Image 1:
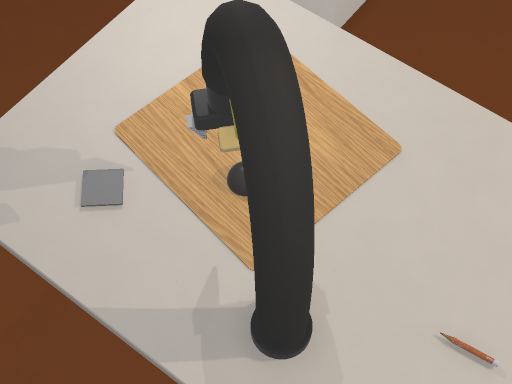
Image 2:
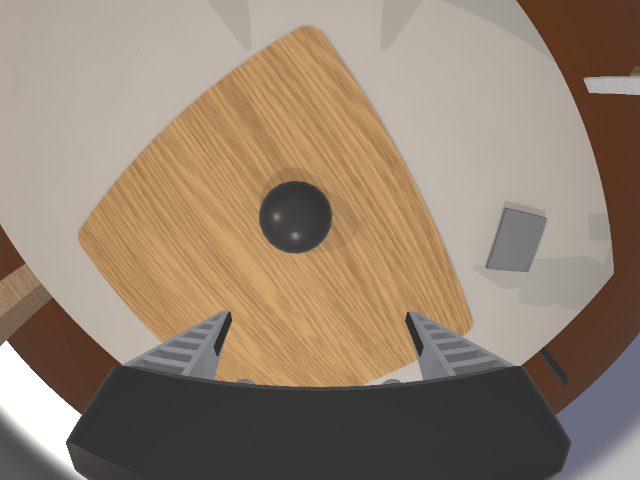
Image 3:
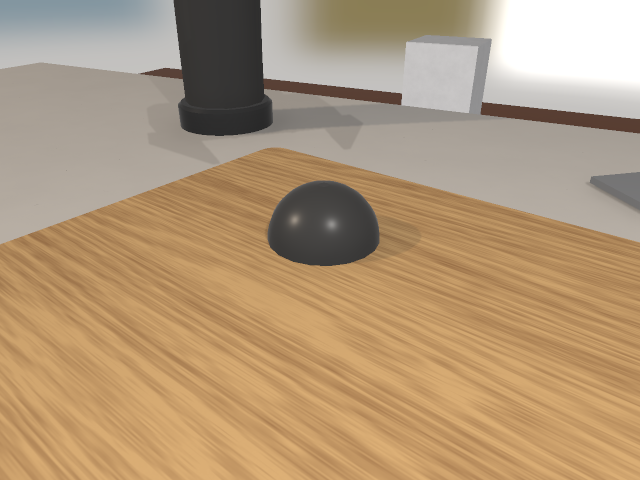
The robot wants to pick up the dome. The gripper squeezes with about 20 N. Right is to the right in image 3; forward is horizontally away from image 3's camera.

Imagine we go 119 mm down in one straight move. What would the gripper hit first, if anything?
The dome
